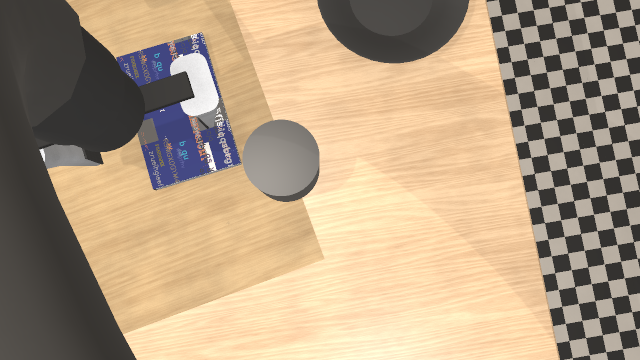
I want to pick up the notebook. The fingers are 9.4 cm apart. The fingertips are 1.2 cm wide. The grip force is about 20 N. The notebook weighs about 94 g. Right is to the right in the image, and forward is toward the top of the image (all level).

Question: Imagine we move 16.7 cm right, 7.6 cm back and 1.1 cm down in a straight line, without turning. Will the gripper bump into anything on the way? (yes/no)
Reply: yes
